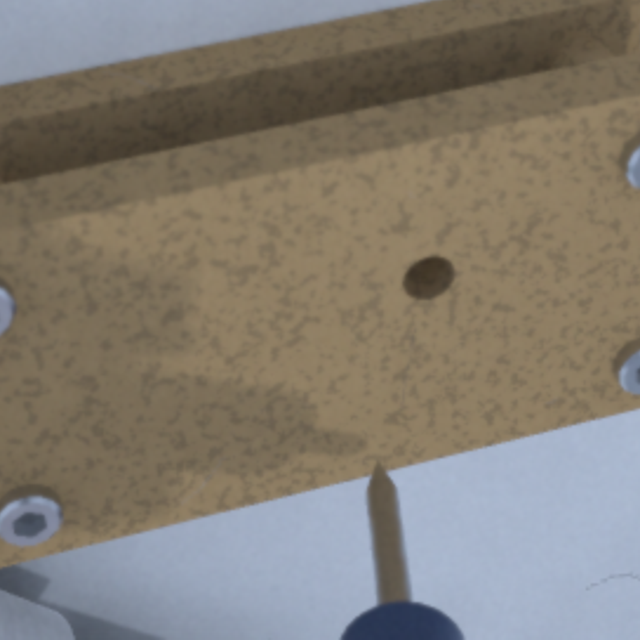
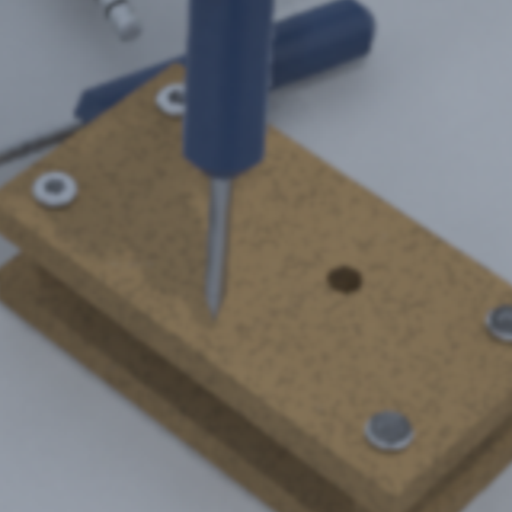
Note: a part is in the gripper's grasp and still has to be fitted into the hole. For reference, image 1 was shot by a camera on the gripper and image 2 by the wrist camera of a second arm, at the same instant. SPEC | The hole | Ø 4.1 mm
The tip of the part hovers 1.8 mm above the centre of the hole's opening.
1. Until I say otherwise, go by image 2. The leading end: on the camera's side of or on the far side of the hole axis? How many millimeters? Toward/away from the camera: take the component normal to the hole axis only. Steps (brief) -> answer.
Image 2: leading end at (214, 321), hole at (344, 279)
Image 1: leading end at (378, 463), hole at (429, 278)
Let g be the gap along the axis, d the offset away from image 2's camera, and s the offset to the right in image 2
s ≈ -13.8 mm
In image 2 it looks -6.1 mm out along the axis: 0.67 g + 0.74 d + 0.04 s = -6.1
In image 1 it looks 10.7 mm out along the axis: 0.7 g - 0.67 d - 0.24 s = 10.7
Solving: g = 1.8 mm, d = -9.1 mm
Answer: camera's side, 9.1 mm

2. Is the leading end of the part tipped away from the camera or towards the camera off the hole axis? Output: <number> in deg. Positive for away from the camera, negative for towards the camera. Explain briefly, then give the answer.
If it were straight, the part would be seen about 41° from end-on
It's seen about 58° from end-on
Its back end leans 58 - 41 = 17° away from the camera, so its leading end points towards the camera
Answer: -17

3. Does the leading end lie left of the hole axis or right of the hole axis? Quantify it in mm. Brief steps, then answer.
Leading end at (214, 321), hole at (344, 279)
Gap along the axis ≈ 1.8 mm
Pushed straight in, it lands at (213, 332)
Its miss has a component of 126.0 px left
Scale that way ≈ 9.12 px/mm
Offset = 126.0 / 9.12 = 13.8 mm
Answer: left, 13.8 mm

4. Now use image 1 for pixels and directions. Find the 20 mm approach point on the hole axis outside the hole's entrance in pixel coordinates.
(533, 491)

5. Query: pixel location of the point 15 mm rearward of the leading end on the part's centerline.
(395, 600)

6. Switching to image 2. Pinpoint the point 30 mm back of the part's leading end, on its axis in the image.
(228, 61)

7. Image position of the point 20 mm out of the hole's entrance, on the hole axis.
(361, 149)

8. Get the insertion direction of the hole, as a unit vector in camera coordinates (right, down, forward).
[-0.03, 0.59, 0.81]

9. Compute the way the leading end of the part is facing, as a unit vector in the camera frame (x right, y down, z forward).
[-0.04, 0.81, 0.59]

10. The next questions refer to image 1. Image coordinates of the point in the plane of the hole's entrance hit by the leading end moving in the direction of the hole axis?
(371, 446)

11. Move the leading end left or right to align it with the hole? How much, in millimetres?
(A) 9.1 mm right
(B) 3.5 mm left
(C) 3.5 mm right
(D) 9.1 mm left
A
